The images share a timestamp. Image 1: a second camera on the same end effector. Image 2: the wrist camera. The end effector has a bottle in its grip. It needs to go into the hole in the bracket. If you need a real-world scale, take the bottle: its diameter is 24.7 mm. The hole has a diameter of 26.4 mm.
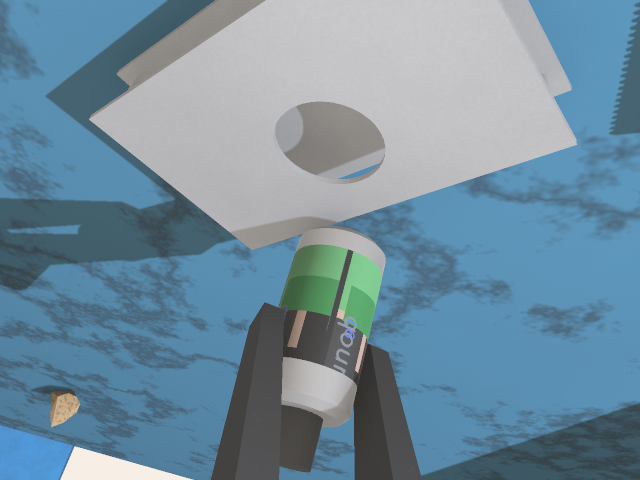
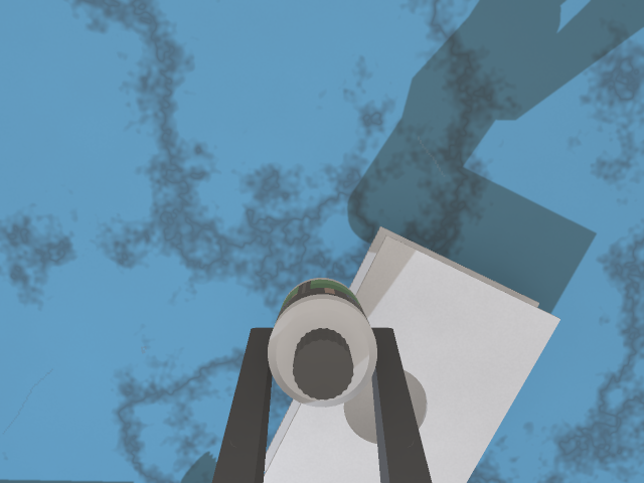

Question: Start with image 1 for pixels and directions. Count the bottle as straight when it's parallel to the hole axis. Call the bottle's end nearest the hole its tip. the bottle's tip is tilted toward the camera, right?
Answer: yes
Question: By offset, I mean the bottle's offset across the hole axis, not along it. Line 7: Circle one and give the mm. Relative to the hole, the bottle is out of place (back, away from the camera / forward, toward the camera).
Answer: Back, away from the camera, 35 mm
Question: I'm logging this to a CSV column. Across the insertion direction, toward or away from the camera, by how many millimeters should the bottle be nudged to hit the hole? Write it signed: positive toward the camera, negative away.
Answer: 35
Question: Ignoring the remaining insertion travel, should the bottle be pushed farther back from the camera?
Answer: No.
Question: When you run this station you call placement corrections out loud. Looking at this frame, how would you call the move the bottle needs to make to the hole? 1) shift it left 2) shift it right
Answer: 1
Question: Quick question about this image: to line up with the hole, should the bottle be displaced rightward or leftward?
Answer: It should be displaced leftward.
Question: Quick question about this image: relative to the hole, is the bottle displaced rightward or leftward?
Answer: It's displaced rightward.
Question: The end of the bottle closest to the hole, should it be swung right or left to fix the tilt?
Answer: It should be swung left.
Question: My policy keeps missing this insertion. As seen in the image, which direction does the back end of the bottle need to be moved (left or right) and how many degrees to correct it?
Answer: Right, 3 degrees
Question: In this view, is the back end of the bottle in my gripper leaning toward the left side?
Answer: Yes
